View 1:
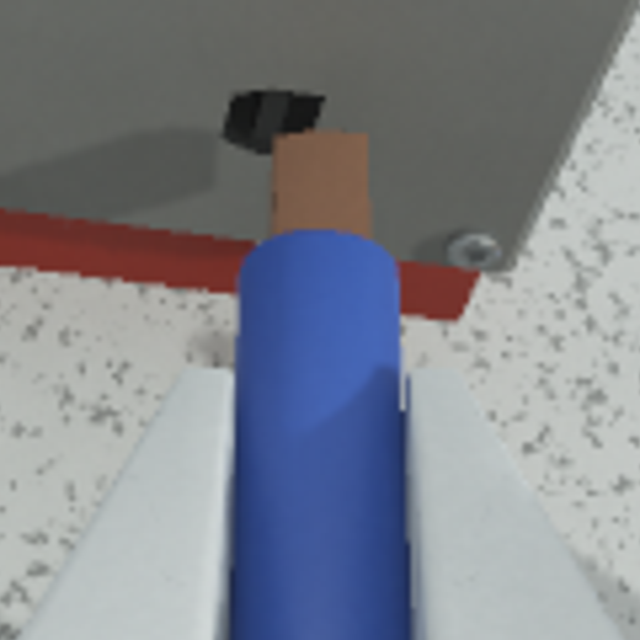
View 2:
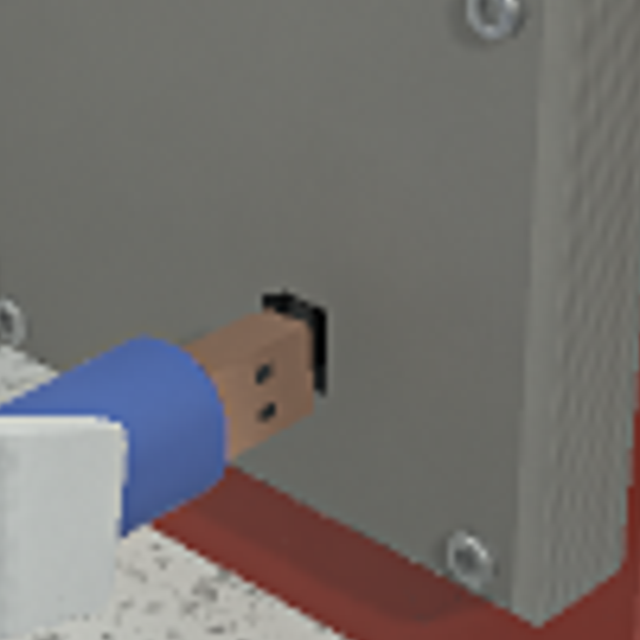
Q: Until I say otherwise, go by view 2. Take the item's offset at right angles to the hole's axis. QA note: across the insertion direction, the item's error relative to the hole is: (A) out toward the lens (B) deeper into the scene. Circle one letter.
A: A
